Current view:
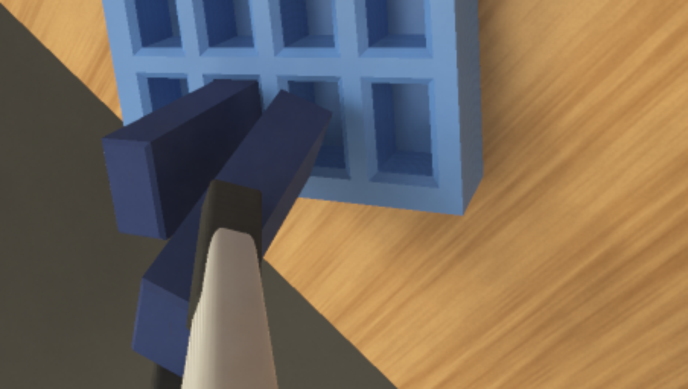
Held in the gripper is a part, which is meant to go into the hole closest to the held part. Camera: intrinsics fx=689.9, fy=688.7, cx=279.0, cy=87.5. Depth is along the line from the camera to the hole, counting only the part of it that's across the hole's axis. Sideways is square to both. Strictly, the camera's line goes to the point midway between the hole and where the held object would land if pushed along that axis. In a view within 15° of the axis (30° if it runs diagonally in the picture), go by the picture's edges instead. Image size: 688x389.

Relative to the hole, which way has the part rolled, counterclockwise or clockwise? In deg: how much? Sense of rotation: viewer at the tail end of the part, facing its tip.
Clockwise, 27°
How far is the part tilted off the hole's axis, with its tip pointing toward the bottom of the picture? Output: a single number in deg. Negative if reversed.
-13
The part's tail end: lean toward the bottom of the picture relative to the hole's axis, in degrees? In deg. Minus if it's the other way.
13
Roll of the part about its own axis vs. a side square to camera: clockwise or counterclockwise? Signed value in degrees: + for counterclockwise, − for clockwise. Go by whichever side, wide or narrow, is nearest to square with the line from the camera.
11
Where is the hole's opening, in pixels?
(313, 127)
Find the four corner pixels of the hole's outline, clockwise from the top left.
(284, 82), (334, 84), (342, 171), (293, 167)
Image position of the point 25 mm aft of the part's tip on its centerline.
(254, 198)
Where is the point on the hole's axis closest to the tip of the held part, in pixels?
(298, 139)
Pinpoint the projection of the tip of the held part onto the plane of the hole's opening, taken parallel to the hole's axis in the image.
(312, 120)
